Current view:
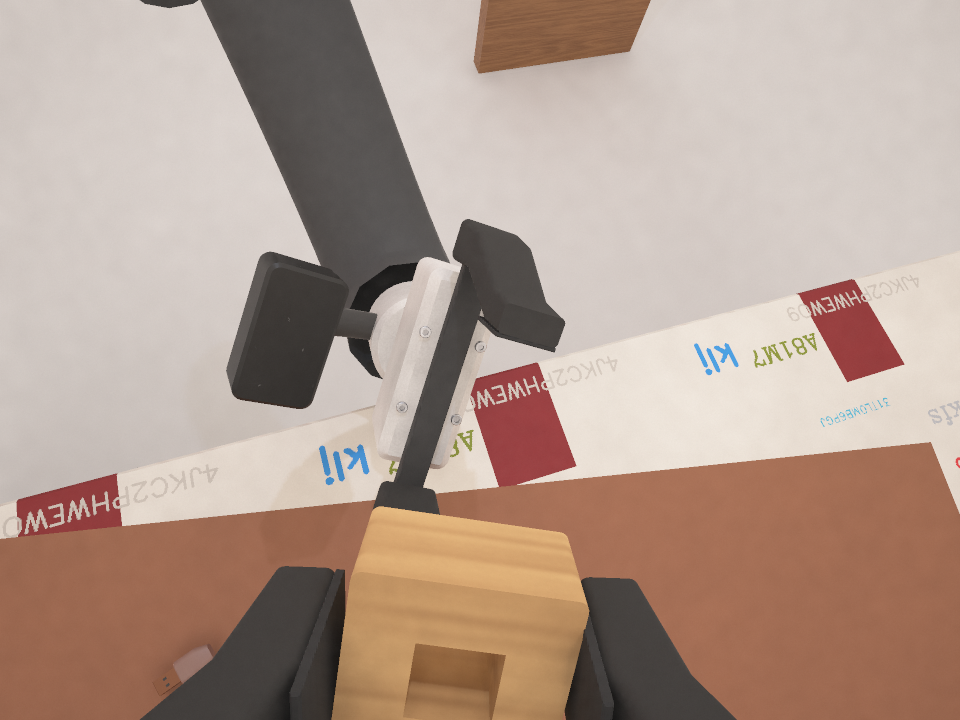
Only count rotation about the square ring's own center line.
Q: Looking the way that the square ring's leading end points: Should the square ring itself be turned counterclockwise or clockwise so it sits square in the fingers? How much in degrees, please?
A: counterclockwise, 7 degrees

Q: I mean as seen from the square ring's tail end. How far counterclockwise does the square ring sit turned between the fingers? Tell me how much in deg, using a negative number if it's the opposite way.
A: -7

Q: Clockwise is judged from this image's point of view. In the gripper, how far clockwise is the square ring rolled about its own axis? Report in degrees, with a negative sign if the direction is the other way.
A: +7

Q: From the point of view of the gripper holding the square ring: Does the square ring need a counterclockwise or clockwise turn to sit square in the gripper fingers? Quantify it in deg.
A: counterclockwise, 7 degrees
